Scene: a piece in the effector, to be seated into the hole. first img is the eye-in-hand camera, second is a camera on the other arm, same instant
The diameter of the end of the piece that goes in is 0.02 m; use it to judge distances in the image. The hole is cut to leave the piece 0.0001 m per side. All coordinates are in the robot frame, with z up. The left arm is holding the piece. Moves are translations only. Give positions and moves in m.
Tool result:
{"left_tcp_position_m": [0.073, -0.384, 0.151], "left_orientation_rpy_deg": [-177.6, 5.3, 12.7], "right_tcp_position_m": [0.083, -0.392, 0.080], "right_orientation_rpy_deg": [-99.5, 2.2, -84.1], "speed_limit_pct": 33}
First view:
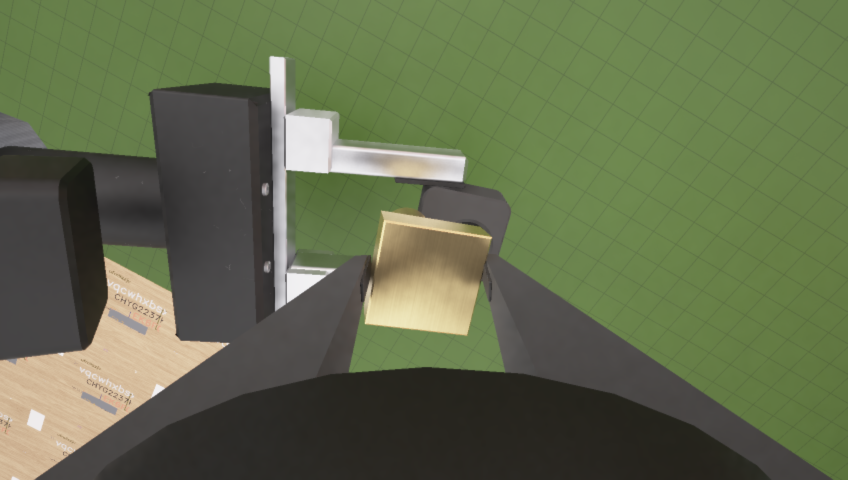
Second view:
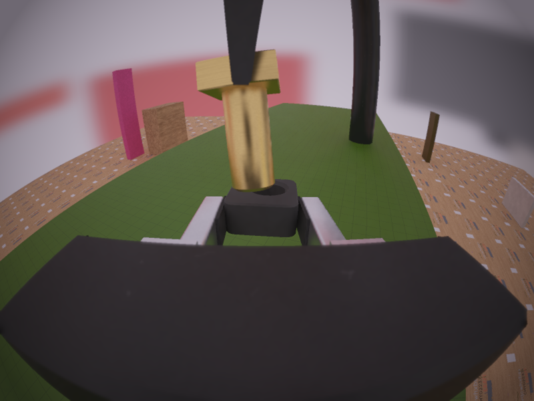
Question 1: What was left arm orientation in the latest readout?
[-177.6, 5.3, 12.7]
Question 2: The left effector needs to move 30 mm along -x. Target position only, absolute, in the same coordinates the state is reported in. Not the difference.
[0.043, -0.384, 0.151]
